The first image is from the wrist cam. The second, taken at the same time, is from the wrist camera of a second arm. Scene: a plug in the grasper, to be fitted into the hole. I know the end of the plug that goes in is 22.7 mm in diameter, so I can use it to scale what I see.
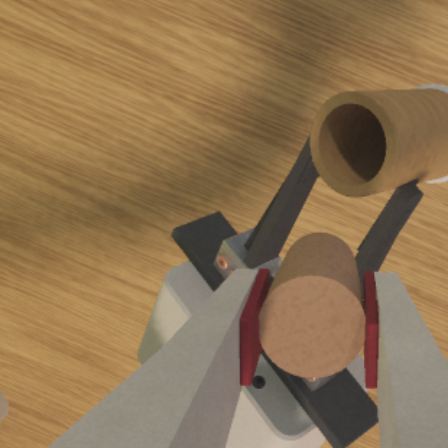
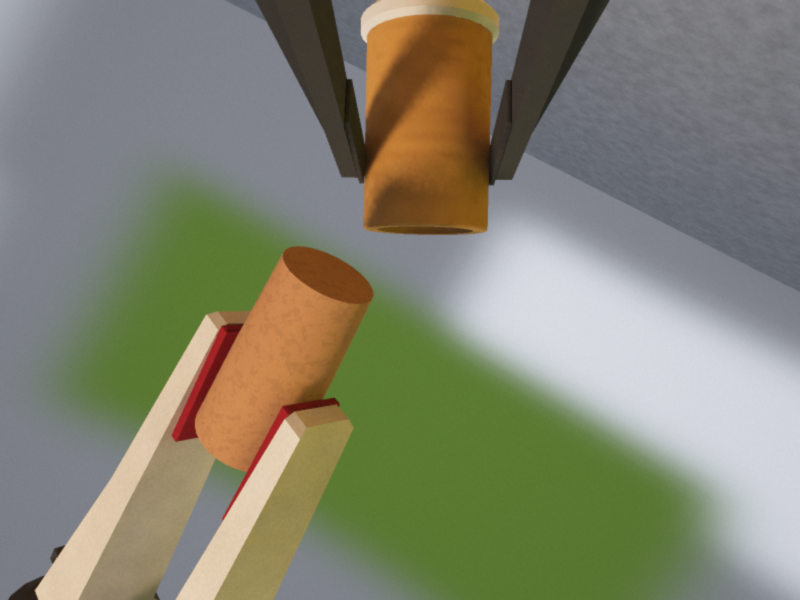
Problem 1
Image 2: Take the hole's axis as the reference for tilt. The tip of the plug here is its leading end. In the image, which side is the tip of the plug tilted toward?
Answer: Right

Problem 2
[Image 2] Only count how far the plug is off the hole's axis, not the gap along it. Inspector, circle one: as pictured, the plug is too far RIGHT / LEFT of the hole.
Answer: Left

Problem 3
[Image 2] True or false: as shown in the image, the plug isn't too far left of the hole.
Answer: False

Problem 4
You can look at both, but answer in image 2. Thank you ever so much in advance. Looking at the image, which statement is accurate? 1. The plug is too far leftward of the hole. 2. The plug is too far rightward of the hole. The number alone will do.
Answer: 1

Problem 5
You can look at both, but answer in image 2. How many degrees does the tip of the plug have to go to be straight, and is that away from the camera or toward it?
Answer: 24°, away from the camera

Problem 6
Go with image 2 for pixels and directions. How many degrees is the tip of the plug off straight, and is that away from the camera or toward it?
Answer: 24°, toward the camera

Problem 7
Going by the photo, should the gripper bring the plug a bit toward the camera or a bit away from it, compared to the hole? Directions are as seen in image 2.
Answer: A bit away from the camera, 26 mm.

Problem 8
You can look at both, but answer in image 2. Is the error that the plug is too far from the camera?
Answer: No
